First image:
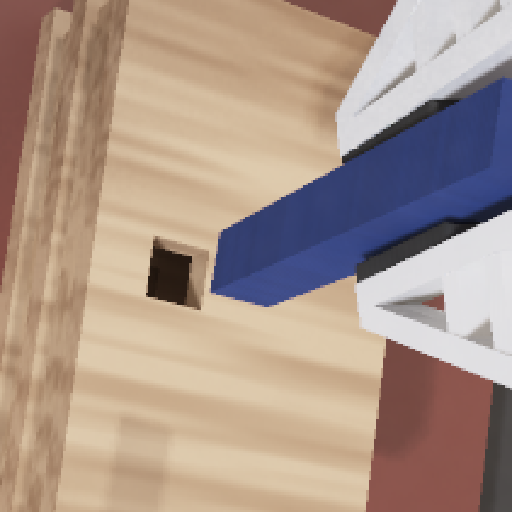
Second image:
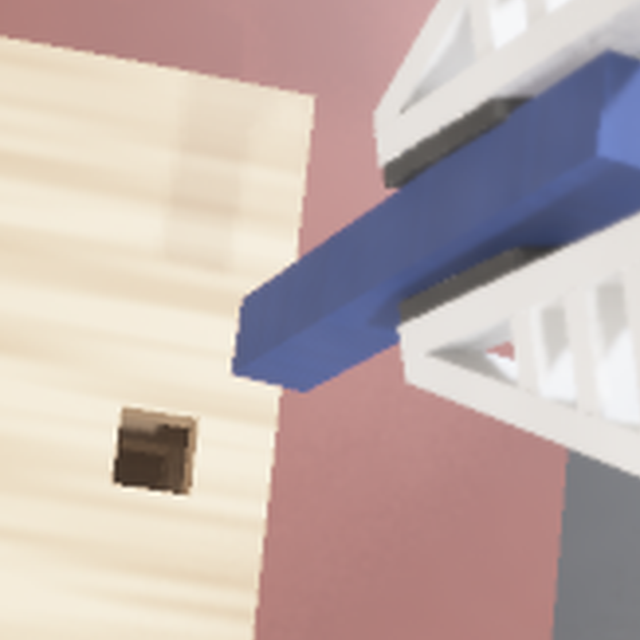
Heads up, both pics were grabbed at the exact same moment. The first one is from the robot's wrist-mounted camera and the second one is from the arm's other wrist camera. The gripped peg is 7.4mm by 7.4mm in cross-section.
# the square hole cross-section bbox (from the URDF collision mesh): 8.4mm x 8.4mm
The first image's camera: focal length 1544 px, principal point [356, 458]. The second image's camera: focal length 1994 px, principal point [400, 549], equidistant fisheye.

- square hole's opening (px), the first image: [177, 273]
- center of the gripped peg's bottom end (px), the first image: [244, 269]
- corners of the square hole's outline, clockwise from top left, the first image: [154, 235], [209, 250], [201, 310], [145, 296]
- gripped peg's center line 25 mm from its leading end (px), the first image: [330, 230]
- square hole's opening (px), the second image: [155, 451]
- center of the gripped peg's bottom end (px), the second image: [273, 345]
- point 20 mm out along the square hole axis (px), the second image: [192, 411]
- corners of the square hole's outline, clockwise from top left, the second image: [121, 405], [199, 418], [190, 496], [111, 484]
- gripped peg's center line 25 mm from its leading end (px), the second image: [386, 276]
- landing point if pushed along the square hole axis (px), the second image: [208, 411]
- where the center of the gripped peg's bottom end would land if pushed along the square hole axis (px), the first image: [138, 302]

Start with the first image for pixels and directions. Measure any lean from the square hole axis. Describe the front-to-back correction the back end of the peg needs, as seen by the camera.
Leaning away from the camera

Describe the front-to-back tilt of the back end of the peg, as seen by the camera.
Leaning toward the camera

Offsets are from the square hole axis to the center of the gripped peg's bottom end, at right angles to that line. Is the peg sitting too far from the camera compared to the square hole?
No

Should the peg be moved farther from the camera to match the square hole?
Yes

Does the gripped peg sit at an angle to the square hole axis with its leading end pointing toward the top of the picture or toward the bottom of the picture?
down

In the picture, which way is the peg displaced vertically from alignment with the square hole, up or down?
Down

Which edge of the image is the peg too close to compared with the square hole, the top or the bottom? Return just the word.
bottom

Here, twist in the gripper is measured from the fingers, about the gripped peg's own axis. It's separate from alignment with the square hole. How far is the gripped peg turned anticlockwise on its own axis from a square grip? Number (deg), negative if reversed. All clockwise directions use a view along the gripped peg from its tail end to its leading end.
-16.2

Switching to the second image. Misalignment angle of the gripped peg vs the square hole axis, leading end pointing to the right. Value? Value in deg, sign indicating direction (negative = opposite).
-7.9

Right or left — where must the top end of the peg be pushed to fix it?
It must be pushed to the left.
